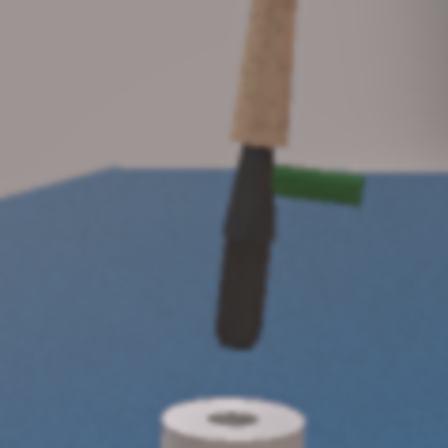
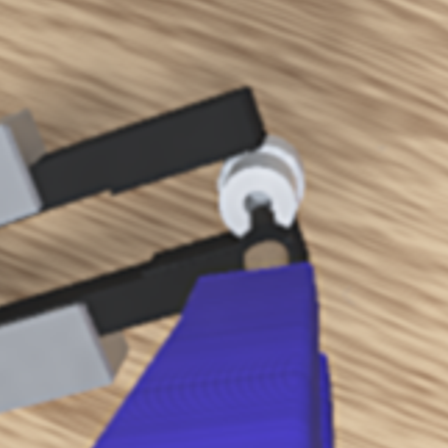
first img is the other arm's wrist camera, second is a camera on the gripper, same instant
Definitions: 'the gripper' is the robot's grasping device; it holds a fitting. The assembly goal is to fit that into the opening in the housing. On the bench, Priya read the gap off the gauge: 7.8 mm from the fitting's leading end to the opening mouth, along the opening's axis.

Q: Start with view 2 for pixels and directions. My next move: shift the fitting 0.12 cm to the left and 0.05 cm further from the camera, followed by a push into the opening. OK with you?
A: Not yet. Swing the fitting's rear end 5.4° to the left and 2.7° nearer to the camera, pivoting on its tip. Then make that move, and guide it straight in.
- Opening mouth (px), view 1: (233, 419)
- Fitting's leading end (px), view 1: (236, 347)
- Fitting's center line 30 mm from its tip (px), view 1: (267, 65)
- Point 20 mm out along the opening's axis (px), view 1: (237, 238)
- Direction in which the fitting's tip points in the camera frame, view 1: [-0.13, 0.96, 0.26]
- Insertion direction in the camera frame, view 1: [-0.05, 0.94, 0.33]
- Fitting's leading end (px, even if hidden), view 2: (262, 214)
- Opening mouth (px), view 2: (257, 204)
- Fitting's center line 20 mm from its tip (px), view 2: (265, 254)
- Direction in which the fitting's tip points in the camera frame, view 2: [-0.07, -0.43, 0.90]
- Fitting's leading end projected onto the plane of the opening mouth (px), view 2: (264, 202)
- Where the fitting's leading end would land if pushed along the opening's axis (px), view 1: (234, 415)
